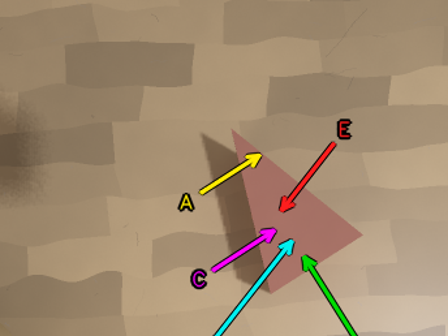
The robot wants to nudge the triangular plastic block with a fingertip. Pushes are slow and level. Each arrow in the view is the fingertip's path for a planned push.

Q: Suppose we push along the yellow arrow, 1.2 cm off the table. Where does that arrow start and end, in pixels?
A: From (201, 192) to (258, 155)

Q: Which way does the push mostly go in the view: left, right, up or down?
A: right

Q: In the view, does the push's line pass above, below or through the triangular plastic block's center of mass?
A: Above it

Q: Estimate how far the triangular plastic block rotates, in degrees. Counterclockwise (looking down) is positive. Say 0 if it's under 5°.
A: -31
